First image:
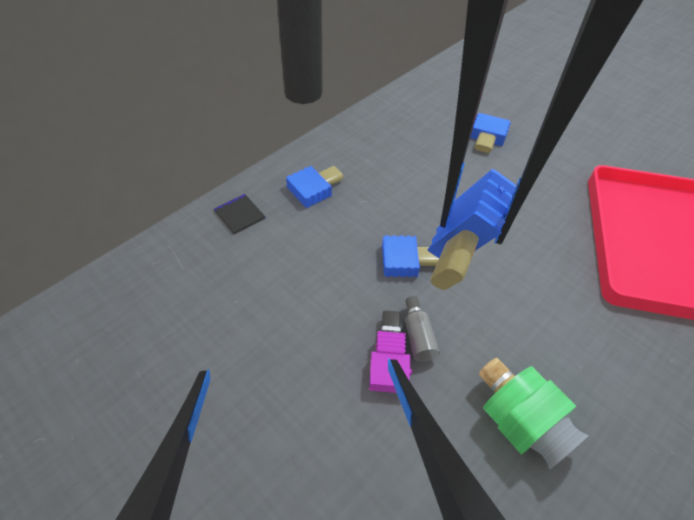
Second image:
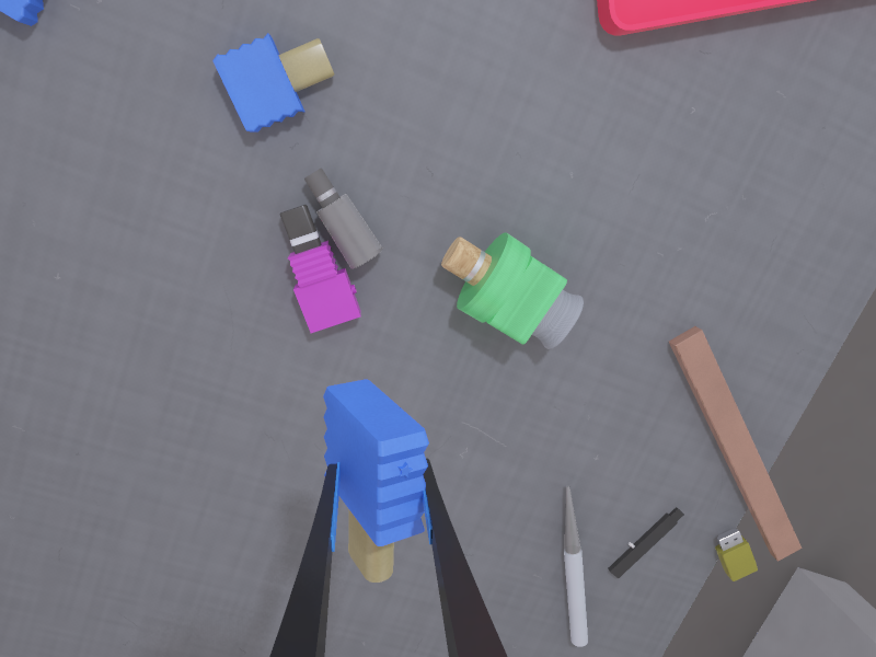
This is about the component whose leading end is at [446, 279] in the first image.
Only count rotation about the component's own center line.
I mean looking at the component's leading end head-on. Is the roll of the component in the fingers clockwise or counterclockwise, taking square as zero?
clockwise
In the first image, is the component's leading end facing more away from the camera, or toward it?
toward
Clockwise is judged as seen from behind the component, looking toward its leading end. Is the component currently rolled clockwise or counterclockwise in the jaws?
counterclockwise
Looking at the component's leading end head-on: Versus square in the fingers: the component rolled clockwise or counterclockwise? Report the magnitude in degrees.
25° clockwise
